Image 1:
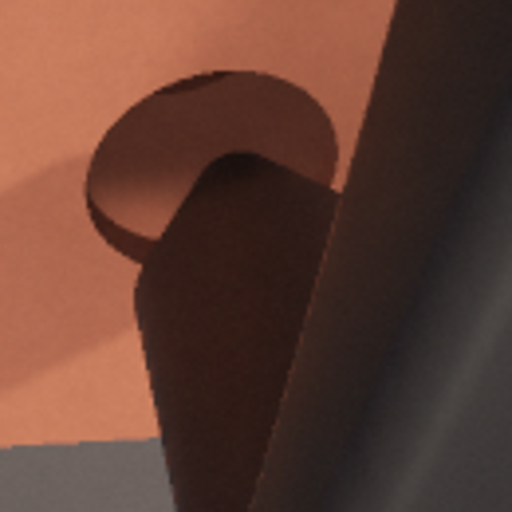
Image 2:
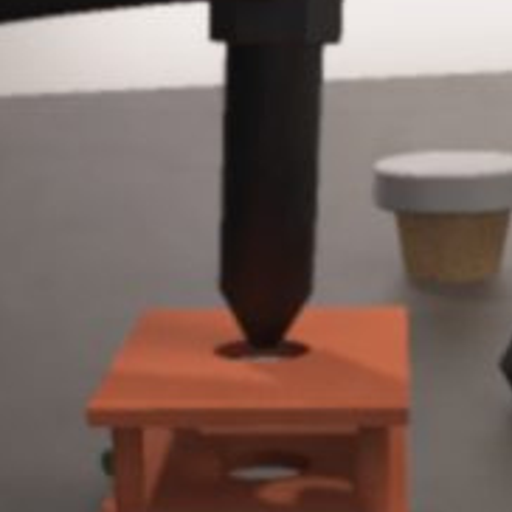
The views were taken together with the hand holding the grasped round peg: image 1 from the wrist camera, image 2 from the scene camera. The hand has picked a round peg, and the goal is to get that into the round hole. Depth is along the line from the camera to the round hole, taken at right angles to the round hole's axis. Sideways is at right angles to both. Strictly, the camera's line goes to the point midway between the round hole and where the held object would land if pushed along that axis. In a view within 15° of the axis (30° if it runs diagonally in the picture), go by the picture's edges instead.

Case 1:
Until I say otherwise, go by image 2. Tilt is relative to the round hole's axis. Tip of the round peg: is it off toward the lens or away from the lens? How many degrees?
Toward the lens, 2°
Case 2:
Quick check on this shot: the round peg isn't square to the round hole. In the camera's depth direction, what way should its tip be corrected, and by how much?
Away from the camera, 2°
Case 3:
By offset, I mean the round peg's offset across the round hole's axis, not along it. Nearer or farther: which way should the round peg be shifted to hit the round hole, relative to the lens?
Nearer
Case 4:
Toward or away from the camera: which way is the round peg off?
Away from the camera
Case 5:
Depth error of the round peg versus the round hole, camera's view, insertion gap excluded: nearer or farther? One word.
farther
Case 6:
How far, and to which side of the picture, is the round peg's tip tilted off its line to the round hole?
3° to the left
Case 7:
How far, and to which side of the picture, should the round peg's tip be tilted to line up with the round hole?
3° to the right
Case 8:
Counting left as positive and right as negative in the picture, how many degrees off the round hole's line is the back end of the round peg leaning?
-3°
